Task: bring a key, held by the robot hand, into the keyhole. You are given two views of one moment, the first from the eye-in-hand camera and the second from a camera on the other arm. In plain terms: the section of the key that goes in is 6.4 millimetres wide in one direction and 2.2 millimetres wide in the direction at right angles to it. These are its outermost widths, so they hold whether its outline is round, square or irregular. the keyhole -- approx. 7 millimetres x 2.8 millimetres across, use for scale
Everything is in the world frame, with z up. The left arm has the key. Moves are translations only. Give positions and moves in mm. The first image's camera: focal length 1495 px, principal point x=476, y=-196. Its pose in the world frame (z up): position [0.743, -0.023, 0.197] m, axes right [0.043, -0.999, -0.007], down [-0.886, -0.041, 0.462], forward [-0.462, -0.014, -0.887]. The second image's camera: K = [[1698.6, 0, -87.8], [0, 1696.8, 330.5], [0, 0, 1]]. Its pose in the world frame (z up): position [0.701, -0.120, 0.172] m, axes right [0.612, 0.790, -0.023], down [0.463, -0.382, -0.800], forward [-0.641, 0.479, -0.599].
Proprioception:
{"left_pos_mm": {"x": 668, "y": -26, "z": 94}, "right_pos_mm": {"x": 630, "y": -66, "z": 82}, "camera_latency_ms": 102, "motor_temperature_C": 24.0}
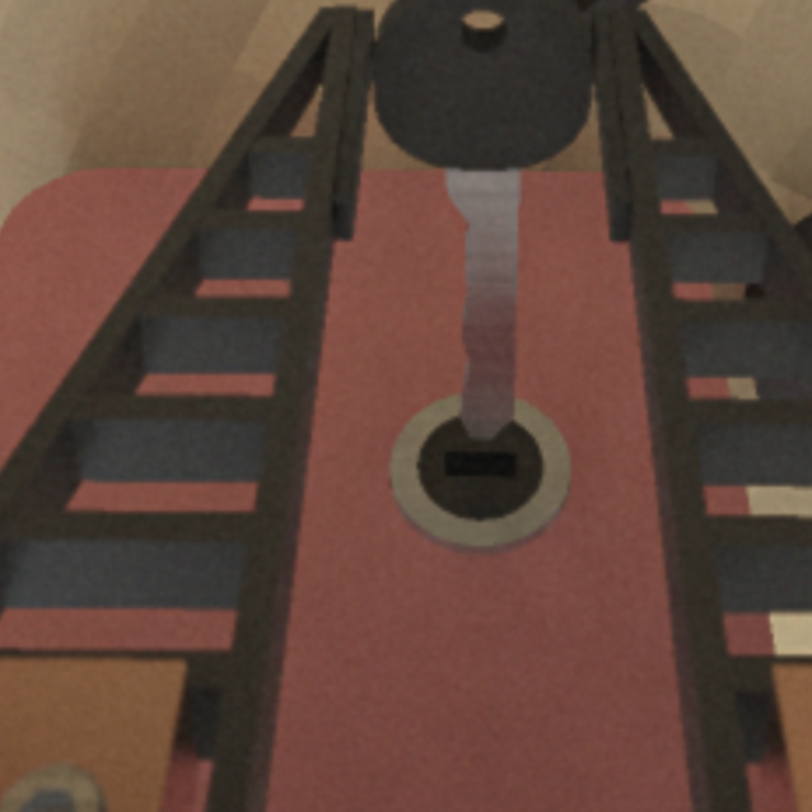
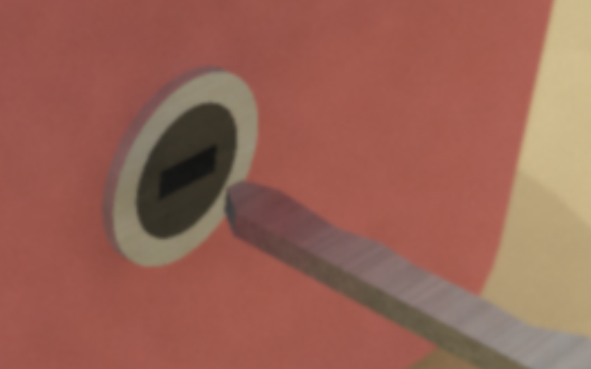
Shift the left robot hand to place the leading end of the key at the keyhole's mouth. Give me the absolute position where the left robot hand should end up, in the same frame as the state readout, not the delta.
{"x": 663, "y": -26, "z": 94}
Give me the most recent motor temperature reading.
24.0 C
